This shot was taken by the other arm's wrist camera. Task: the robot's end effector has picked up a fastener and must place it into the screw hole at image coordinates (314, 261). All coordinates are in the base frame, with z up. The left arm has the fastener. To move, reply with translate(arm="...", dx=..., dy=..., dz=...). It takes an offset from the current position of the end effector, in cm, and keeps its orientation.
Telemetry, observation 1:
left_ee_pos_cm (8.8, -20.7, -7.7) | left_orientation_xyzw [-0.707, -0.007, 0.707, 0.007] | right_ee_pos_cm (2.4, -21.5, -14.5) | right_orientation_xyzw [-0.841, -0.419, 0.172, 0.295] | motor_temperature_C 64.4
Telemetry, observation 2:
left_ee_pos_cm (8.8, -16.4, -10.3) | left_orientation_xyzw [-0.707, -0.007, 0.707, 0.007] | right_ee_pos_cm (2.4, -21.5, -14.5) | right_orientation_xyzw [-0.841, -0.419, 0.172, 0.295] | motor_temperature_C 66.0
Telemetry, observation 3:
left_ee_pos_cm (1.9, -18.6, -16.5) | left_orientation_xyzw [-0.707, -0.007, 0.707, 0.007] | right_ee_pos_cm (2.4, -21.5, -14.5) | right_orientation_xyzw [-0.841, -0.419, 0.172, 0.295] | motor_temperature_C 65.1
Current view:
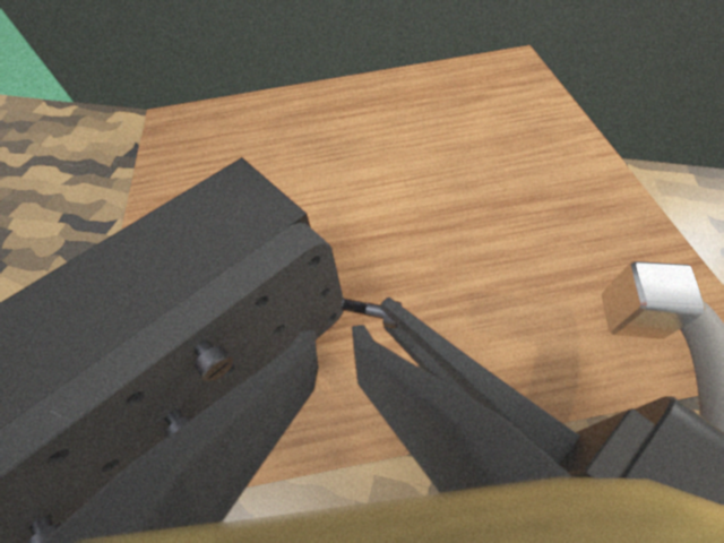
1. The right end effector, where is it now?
(2.4, -21.5, -14.5)
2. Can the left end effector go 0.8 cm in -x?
translate(arm="left", dx=-0.8, dy=0.0, dz=0.0)
